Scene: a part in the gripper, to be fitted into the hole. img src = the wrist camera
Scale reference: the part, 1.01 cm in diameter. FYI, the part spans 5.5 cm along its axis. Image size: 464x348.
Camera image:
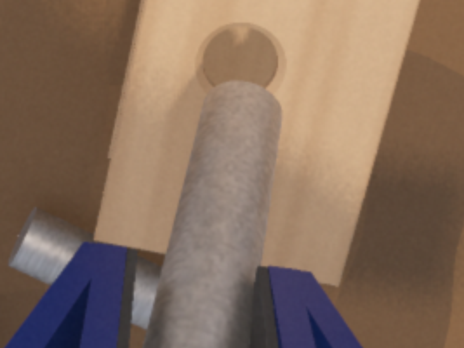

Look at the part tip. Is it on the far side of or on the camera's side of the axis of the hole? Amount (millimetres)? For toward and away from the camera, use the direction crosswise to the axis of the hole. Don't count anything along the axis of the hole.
Far side, 2 mm

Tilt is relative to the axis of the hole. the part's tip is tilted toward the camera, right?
yes

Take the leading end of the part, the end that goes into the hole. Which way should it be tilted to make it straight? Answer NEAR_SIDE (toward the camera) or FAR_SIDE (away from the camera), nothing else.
FAR_SIDE

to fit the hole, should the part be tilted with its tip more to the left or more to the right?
left

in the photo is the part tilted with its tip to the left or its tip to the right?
right

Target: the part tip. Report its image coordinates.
(242, 110)

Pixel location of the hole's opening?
(240, 65)

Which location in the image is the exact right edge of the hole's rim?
(278, 60)

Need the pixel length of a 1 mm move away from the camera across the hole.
6.8

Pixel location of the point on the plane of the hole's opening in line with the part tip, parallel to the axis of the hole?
(238, 77)
